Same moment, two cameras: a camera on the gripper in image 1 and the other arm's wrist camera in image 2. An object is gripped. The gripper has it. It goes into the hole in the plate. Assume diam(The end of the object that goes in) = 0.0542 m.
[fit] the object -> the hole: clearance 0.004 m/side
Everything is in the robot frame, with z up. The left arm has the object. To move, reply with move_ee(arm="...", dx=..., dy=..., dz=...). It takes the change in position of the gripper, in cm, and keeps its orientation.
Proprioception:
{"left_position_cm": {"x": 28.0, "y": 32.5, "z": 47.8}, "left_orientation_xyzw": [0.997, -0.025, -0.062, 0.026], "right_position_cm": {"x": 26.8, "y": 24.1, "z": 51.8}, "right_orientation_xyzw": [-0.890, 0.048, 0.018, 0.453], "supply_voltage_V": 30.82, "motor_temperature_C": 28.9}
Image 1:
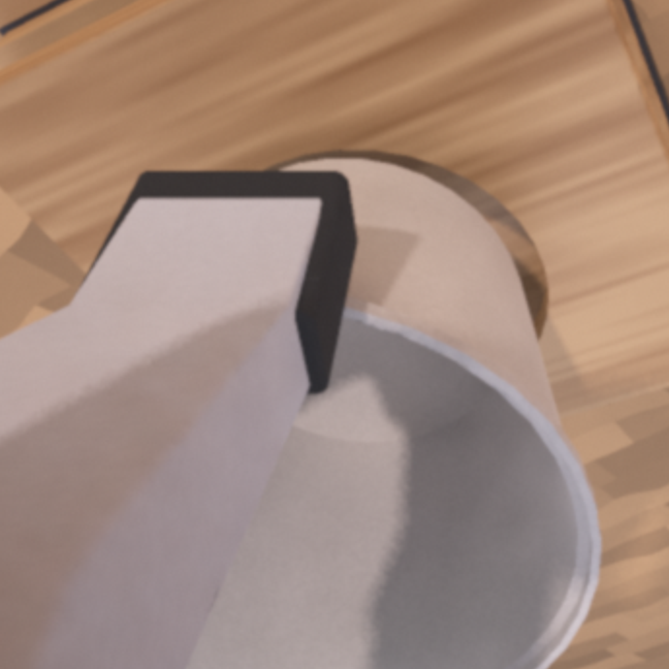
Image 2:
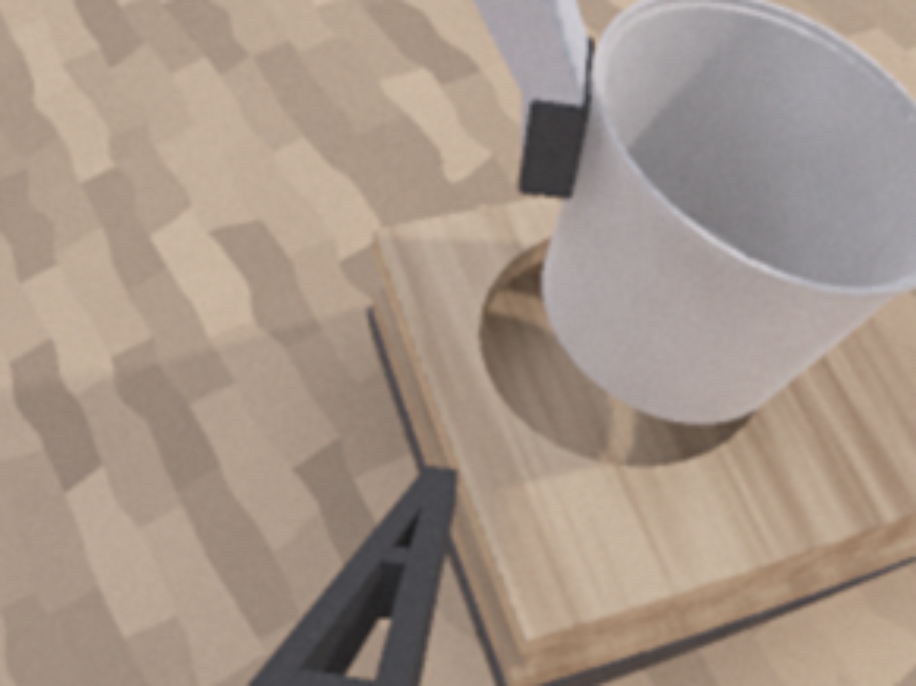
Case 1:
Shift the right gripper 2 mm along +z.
move_ee(arm="right", dx=0.0, dy=0.0, dz=0.2)
